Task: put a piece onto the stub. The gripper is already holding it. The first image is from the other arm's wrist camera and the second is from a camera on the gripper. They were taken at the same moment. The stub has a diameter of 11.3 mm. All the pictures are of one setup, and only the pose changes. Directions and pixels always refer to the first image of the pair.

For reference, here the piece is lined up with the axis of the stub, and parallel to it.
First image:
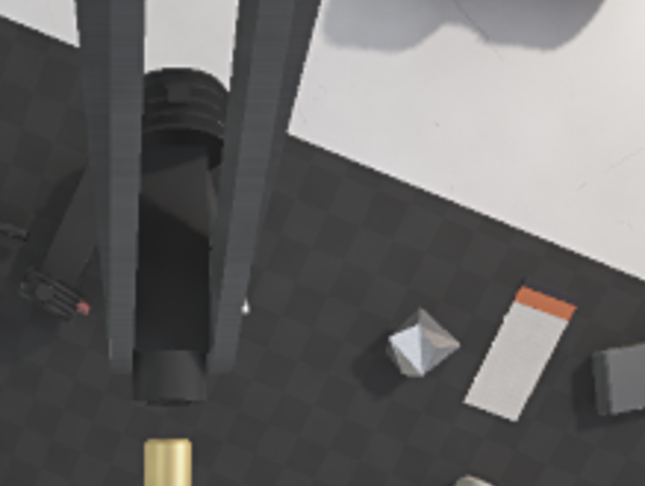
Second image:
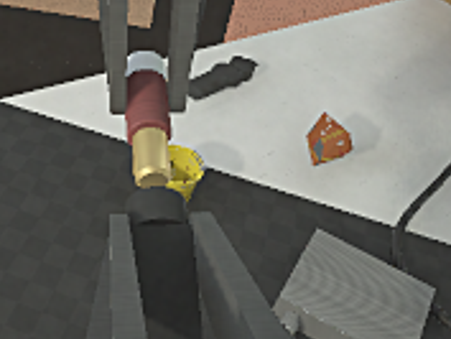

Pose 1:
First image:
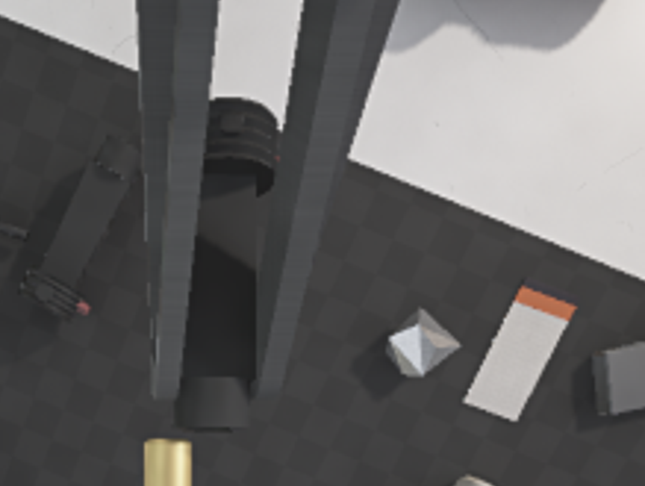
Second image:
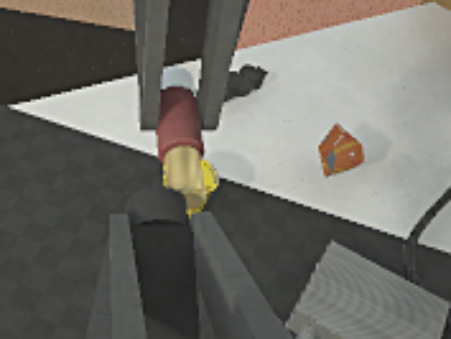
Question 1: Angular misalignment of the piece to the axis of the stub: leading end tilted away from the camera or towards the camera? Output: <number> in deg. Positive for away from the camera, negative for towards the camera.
-1

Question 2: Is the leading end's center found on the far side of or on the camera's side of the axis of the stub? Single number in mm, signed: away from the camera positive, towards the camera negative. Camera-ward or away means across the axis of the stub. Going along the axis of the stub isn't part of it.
-0.7

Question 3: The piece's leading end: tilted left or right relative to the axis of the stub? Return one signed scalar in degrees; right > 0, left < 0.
-1

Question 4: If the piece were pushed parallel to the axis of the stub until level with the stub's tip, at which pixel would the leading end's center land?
[210, 438]

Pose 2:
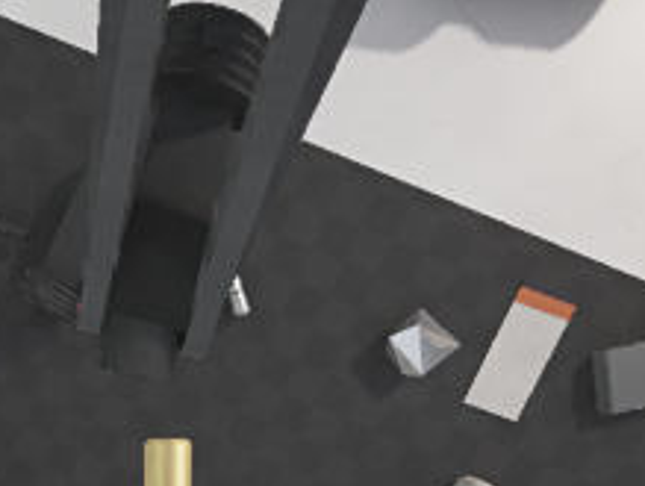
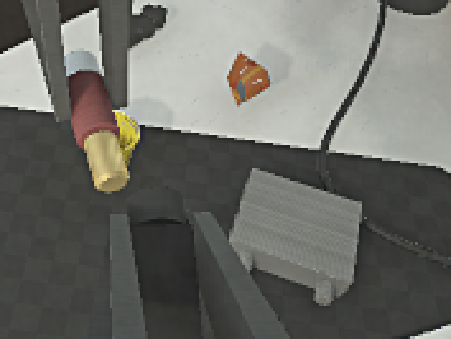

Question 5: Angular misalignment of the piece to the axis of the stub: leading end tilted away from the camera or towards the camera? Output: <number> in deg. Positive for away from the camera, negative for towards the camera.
6

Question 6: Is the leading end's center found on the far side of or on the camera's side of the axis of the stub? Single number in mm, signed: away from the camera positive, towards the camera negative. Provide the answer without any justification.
-8.5

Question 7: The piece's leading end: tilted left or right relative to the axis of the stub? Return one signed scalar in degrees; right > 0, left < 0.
-14

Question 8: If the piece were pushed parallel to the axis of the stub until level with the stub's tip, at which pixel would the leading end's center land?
[131, 438]
